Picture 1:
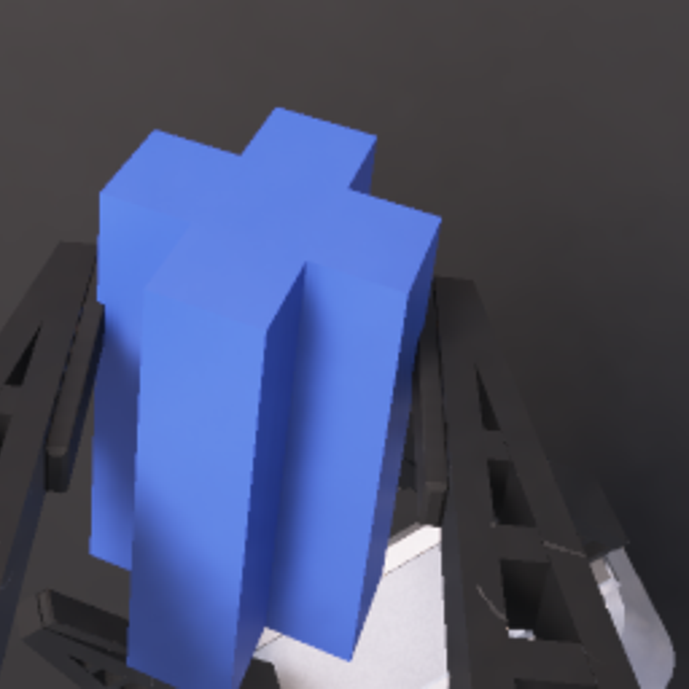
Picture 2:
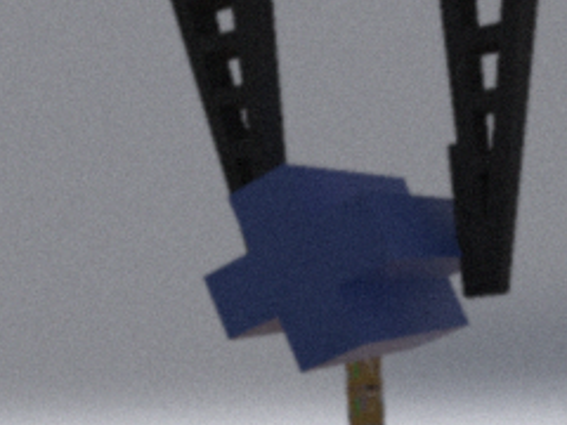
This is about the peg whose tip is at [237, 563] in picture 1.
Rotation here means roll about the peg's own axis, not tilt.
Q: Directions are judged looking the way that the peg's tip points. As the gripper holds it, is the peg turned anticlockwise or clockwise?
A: clockwise

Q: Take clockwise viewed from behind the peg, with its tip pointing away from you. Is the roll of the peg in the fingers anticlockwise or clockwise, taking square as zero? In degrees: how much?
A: 19° clockwise

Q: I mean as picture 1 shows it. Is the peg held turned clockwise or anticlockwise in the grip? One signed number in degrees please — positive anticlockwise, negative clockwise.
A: -19

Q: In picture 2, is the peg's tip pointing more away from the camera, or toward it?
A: toward
